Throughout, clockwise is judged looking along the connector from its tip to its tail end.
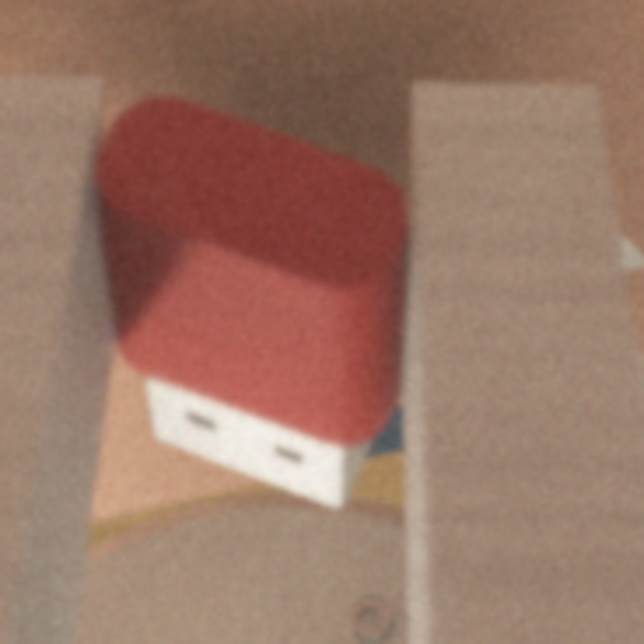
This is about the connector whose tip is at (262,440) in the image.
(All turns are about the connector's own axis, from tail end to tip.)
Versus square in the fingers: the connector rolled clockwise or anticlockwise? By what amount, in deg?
21° anticlockwise

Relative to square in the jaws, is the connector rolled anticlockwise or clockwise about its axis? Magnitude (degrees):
21° anticlockwise

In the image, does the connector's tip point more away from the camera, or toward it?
Away
